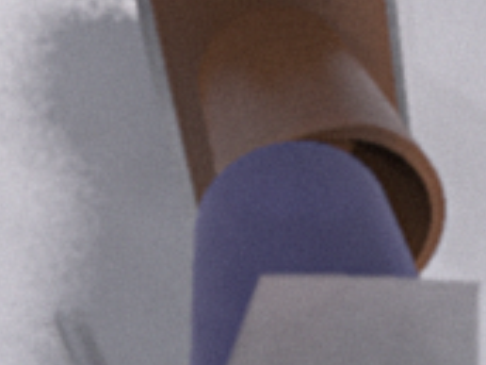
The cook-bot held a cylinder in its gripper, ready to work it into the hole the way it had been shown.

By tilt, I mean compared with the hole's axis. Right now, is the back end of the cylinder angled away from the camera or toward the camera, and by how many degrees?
Toward the camera, 5 degrees

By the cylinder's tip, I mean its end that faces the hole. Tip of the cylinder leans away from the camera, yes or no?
Yes

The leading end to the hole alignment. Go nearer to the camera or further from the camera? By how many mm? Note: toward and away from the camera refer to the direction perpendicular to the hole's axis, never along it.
5 mm further

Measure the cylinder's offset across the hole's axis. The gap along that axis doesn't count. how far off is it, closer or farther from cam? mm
closer, 5 mm

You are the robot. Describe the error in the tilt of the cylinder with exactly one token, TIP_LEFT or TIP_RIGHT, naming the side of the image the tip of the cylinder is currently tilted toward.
TIP_RIGHT

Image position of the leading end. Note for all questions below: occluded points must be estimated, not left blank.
[292, 234]

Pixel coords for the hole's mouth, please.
[341, 225]

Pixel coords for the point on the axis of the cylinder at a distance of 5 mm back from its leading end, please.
[295, 250]

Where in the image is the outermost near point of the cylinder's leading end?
[257, 148]

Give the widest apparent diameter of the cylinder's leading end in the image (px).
197

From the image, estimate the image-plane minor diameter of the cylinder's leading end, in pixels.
178

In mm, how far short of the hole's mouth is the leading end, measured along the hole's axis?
7 mm

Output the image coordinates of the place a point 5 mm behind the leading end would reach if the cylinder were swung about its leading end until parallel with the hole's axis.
[299, 252]

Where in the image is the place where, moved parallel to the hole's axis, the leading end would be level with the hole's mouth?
[283, 209]

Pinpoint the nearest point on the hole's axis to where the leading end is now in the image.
[353, 250]
